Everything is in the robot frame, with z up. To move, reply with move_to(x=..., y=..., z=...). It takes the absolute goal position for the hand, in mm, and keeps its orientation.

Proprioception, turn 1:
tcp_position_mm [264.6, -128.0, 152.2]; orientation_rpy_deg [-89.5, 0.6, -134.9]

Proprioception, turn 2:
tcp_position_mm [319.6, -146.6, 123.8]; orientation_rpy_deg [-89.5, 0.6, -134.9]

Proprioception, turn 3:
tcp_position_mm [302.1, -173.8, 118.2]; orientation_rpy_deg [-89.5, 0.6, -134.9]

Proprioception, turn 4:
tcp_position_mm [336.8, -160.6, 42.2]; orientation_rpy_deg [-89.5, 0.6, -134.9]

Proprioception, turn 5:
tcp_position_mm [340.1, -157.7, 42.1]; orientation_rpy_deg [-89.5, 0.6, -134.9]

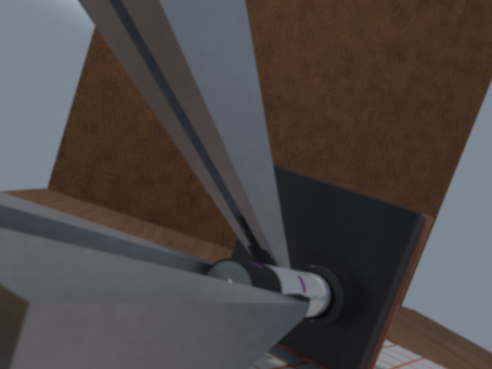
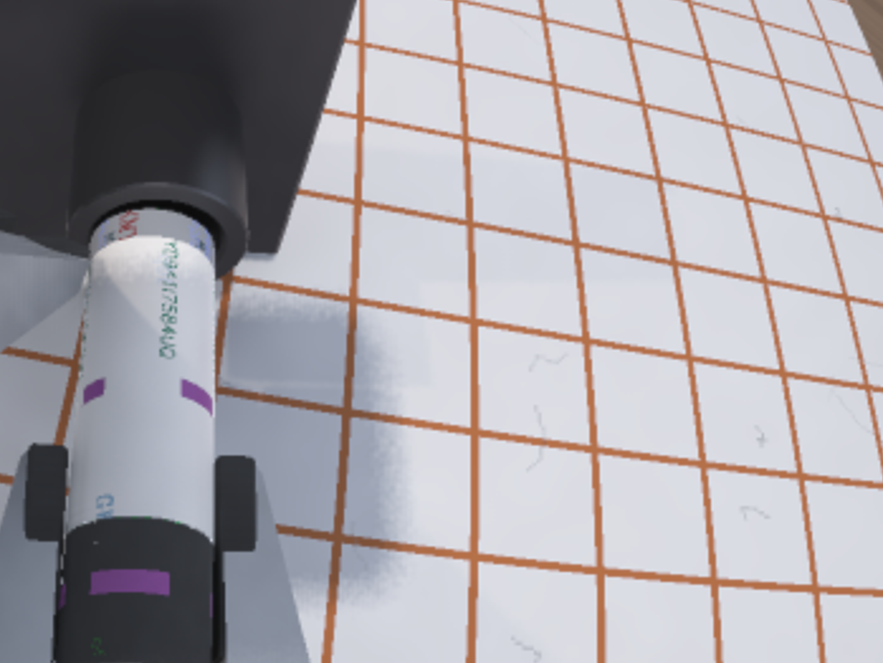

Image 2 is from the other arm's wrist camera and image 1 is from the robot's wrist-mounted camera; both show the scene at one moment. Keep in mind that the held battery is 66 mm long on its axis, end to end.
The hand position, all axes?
[340.1, -157.7, 42.1]
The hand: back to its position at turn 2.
move_to(x=319.6, y=-146.6, z=123.8)
